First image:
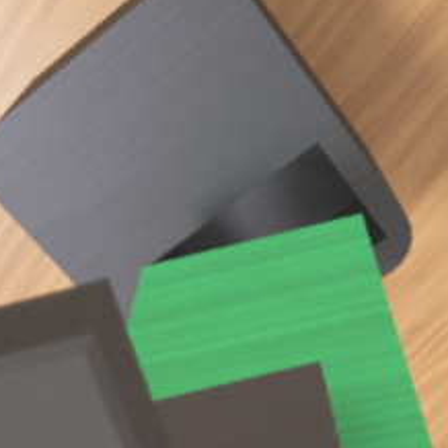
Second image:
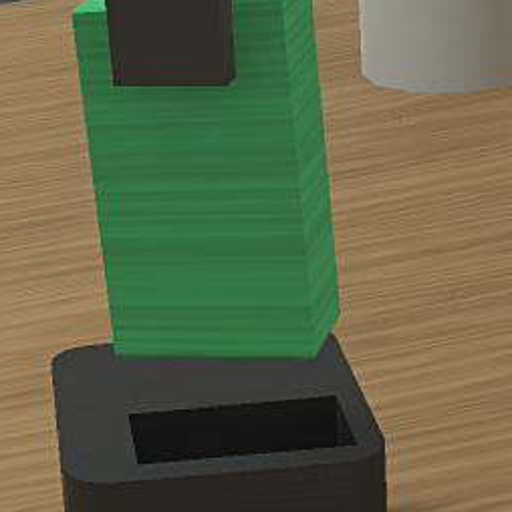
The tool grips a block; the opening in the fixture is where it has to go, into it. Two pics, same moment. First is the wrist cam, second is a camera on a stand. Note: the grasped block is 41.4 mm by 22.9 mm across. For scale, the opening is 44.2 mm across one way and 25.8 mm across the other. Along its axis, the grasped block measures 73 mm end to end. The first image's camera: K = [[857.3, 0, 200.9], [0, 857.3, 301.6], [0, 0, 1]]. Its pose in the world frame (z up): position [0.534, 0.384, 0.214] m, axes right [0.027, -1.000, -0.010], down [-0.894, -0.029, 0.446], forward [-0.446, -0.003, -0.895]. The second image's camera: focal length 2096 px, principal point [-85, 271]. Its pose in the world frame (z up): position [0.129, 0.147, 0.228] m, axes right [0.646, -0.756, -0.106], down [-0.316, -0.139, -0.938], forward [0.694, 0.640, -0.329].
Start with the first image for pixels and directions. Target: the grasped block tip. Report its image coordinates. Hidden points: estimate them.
[264, 293]
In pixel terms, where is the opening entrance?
[266, 252]
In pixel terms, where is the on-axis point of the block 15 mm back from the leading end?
[266, 332]
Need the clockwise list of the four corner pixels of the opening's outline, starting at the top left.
[146, 266], [317, 142], [387, 237], [220, 349]
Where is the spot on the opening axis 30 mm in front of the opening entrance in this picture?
[275, 317]
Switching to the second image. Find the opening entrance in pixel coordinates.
[239, 429]
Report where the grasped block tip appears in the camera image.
[228, 336]
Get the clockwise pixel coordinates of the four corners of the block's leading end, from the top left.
[150, 317], [336, 318], [313, 358], [119, 355]
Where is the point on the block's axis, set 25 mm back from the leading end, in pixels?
[215, 221]
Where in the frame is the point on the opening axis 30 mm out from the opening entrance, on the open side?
[231, 294]
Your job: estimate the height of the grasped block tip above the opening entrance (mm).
20
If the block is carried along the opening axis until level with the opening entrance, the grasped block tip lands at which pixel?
[234, 427]
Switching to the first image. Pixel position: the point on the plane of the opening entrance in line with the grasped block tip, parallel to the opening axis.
[259, 251]
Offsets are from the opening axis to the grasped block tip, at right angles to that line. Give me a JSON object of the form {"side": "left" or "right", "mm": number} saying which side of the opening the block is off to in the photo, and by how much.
{"side": "left", "mm": 1}
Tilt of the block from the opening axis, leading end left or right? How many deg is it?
3 degrees right
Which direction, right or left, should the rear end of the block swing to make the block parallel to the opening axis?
Right
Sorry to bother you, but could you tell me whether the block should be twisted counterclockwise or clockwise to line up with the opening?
Counterclockwise
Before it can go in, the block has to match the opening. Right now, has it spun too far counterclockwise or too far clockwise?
clockwise
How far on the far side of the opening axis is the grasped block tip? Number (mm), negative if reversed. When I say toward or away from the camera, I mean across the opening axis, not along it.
0
